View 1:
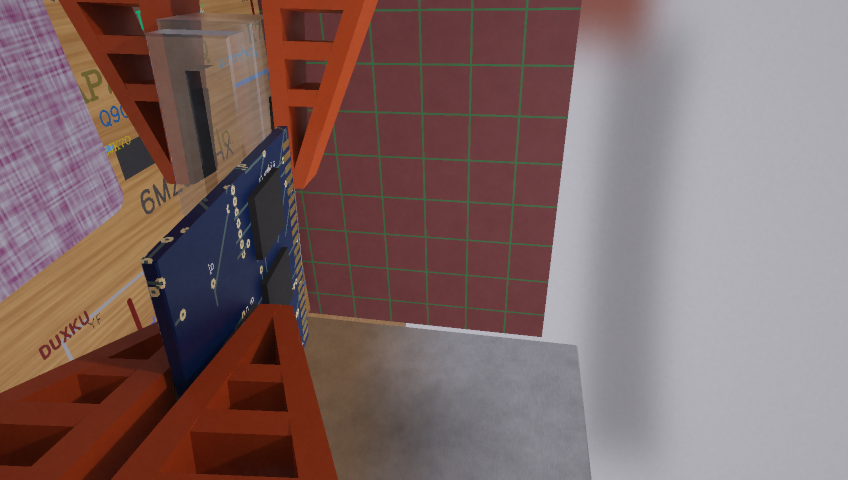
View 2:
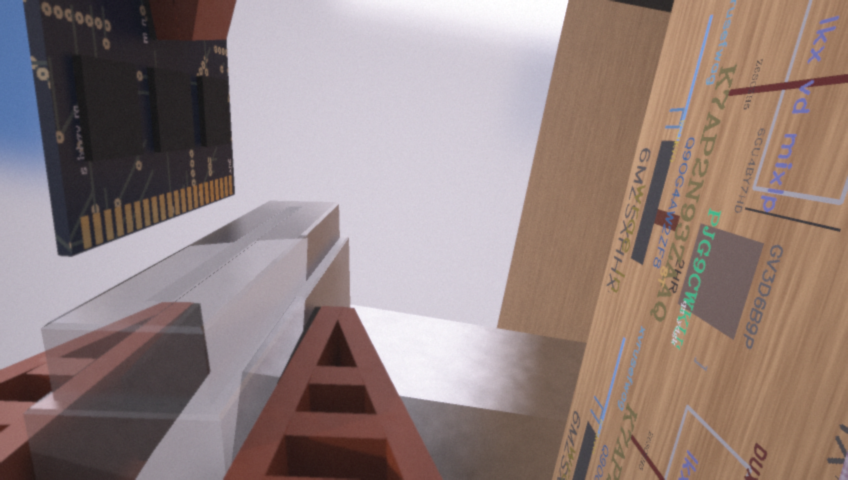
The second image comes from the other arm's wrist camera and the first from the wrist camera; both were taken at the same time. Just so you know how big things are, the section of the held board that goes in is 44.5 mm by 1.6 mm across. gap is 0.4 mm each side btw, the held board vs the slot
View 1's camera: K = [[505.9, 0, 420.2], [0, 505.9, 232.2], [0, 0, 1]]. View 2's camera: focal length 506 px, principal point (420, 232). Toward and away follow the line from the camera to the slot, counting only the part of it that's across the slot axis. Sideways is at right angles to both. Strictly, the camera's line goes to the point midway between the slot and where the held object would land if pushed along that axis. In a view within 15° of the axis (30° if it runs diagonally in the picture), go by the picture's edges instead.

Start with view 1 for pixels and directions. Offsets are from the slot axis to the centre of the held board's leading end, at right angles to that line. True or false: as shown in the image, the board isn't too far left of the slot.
True
